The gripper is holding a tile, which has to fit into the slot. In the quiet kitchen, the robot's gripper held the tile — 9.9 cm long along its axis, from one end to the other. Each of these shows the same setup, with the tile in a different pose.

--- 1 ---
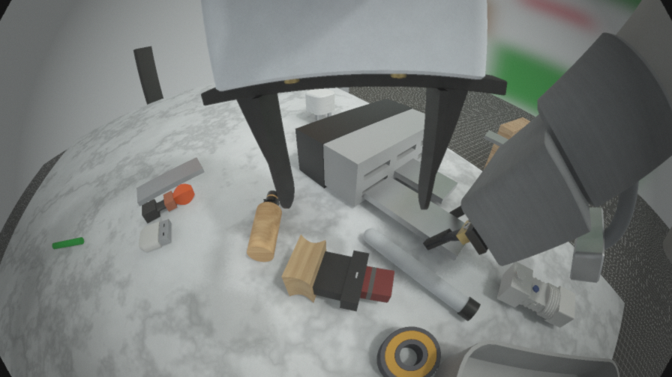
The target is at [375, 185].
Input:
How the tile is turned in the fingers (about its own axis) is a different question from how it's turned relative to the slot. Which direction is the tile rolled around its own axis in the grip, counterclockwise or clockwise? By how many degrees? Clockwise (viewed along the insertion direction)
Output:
0°
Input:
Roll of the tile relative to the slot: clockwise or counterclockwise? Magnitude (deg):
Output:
0°
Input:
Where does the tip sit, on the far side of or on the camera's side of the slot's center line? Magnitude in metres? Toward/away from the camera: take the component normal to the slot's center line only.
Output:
0.0000 m
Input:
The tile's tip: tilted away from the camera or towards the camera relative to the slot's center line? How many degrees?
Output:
0°
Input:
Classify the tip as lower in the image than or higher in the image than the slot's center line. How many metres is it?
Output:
0.0000 m
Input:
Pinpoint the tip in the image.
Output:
[377, 186]

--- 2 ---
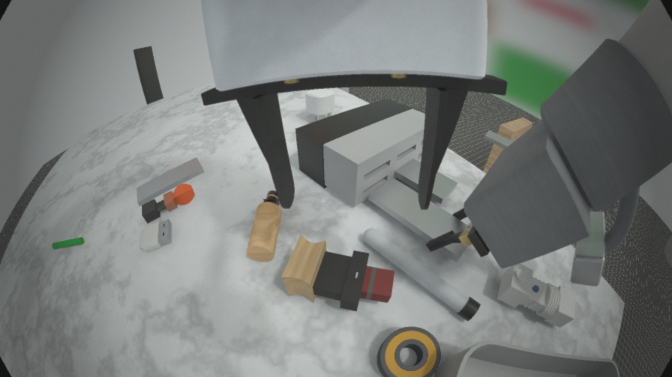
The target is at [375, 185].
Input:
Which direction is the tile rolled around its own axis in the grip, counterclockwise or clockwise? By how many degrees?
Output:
clockwise, 1°
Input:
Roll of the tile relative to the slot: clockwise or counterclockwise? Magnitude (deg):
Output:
clockwise, 1°
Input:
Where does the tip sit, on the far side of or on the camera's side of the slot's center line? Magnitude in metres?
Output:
far side, 0.0040 m
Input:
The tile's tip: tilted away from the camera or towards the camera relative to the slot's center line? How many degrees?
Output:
away, 1°
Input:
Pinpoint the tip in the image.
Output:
[381, 188]

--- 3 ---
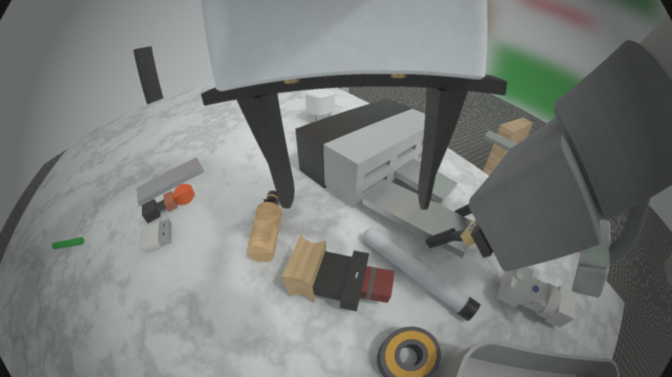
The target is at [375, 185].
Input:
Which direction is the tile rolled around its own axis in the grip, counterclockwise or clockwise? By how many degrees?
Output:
counterclockwise, 1°
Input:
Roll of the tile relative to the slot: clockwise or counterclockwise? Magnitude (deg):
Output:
0°
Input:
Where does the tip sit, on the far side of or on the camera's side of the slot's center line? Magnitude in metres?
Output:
camera's side, 0.0051 m
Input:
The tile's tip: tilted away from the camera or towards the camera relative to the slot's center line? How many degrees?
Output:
0°
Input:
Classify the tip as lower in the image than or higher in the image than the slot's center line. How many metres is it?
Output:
lower, 0.0047 m
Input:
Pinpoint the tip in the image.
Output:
[374, 191]

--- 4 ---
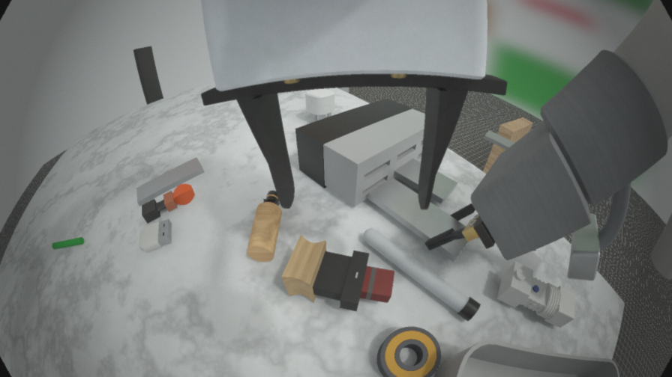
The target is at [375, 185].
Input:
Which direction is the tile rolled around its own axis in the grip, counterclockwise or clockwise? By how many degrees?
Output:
counterclockwise, 4°
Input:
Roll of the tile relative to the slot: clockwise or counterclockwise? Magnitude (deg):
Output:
clockwise, 1°
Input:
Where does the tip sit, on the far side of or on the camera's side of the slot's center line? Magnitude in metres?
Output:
far side, 0.0067 m
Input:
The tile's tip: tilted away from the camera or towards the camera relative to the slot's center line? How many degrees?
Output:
away, 1°
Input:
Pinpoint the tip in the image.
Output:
[380, 187]

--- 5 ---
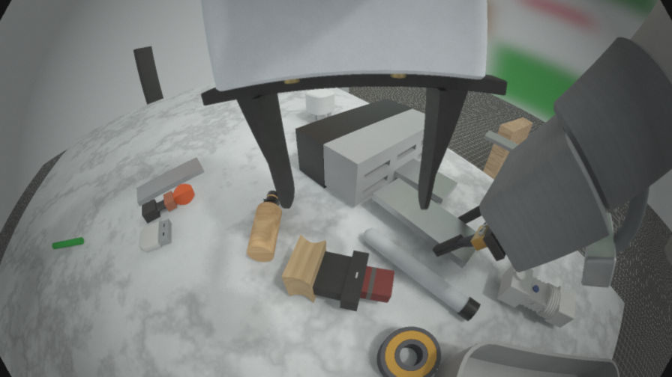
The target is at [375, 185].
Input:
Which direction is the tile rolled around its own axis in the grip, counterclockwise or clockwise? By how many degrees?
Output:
0°
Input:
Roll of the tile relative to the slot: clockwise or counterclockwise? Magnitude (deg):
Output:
clockwise, 2°
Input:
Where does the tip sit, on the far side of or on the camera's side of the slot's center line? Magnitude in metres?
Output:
camera's side, 0.0035 m
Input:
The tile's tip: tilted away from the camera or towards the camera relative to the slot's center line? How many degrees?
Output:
0°
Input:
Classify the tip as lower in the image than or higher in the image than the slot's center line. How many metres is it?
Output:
higher, 0.0036 m
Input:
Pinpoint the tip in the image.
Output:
[385, 187]

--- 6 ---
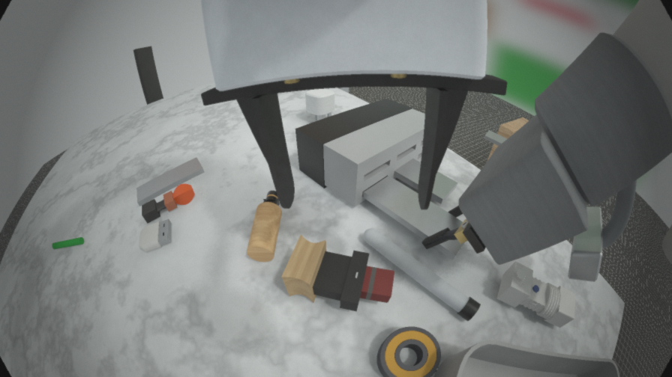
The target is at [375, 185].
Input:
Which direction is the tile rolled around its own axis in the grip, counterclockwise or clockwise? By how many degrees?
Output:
0°
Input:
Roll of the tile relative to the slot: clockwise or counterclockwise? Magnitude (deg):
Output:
0°
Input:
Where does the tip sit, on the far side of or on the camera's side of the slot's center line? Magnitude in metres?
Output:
far side, 0.0002 m
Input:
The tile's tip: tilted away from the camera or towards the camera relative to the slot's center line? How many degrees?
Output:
towards, 1°
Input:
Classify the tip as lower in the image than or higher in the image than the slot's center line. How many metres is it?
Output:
higher, 0.0004 m
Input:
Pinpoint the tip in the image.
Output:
[376, 185]

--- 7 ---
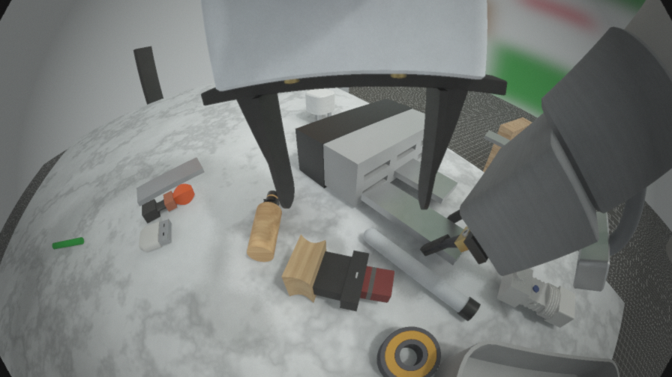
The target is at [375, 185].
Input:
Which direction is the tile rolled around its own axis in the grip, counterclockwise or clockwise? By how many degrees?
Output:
clockwise, 8°
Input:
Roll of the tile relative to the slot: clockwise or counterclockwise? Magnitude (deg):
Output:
clockwise, 8°
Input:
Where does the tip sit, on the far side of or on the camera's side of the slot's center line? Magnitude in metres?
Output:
camera's side, 0.0044 m
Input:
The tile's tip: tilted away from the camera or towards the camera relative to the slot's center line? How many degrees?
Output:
away, 3°
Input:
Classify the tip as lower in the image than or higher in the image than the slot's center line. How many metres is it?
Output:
lower, 0.0038 m
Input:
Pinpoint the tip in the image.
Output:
[374, 190]

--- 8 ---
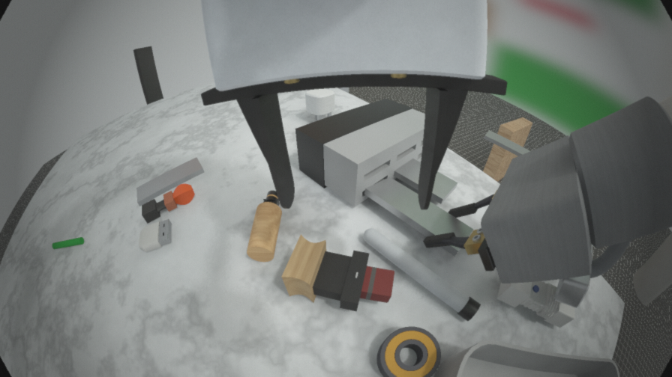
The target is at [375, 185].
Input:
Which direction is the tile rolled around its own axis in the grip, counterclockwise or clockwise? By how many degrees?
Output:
clockwise, 8°
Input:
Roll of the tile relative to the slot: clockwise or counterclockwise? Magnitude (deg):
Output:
clockwise, 8°
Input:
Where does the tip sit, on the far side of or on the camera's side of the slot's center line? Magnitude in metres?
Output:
far side, 0.0018 m
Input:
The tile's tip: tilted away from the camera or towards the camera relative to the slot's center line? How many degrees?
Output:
away, 1°
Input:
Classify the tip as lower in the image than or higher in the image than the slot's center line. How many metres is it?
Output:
higher, 0.0016 m
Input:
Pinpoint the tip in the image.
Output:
[377, 185]
